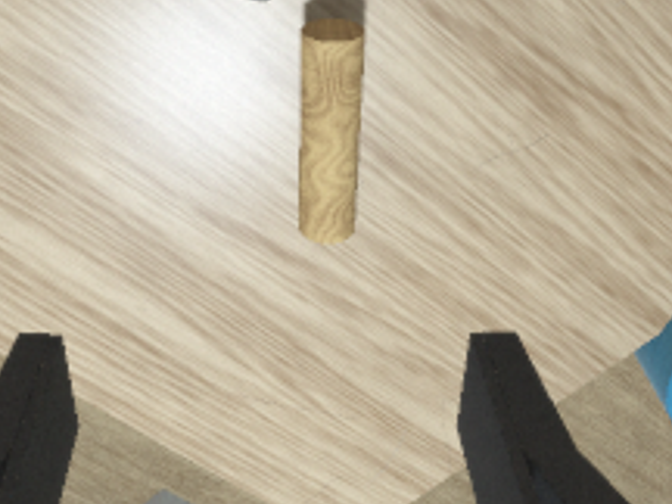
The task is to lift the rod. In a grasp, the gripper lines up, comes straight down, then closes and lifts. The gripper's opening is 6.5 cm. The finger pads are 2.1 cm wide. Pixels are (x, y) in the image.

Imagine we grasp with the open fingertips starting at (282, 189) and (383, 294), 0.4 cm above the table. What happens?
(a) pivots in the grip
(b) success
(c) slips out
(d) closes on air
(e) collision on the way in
e
